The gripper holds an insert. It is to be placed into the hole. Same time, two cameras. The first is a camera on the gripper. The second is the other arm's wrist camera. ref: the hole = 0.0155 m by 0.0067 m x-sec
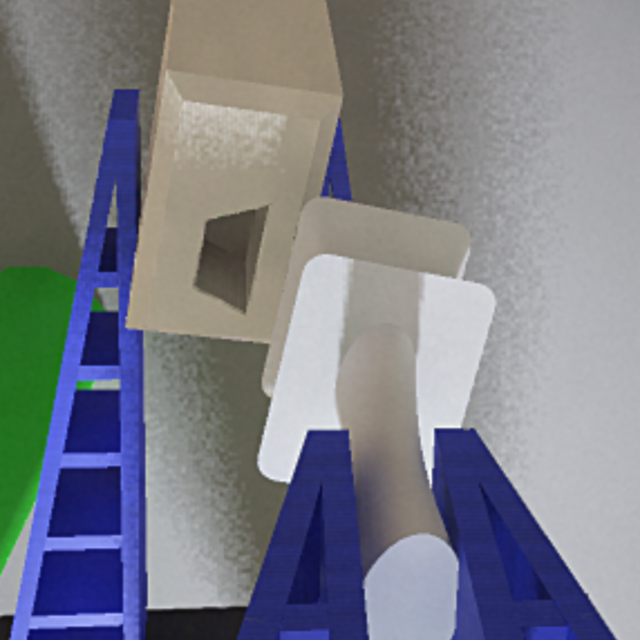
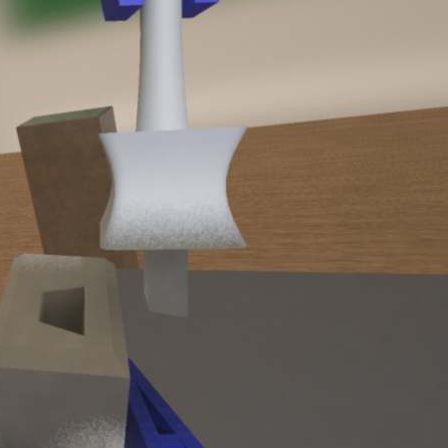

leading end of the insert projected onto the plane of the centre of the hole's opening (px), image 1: [358, 265]
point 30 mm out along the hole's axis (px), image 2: [70, 113]
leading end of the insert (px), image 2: [163, 303]

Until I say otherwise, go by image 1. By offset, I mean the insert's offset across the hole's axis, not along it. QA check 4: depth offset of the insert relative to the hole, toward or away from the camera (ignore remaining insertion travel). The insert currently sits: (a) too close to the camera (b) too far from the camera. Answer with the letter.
b

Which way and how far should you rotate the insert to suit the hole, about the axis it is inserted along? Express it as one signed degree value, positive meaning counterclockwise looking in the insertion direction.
+2°
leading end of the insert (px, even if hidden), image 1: [359, 270]
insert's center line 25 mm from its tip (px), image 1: [374, 376]
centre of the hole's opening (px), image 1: [229, 258]
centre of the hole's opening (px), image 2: [63, 306]

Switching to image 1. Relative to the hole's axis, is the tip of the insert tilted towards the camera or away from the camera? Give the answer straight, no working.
away
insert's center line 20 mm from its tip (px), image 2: [162, 173]

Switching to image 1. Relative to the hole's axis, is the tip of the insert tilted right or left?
right
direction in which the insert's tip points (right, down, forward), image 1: [-0.06, -0.26, 0.96]
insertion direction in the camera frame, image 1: [-0.10, -0.44, 0.89]
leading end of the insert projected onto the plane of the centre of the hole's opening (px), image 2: [162, 309]

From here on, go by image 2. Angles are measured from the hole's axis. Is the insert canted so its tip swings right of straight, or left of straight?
Right

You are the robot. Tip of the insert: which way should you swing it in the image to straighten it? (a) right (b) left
b
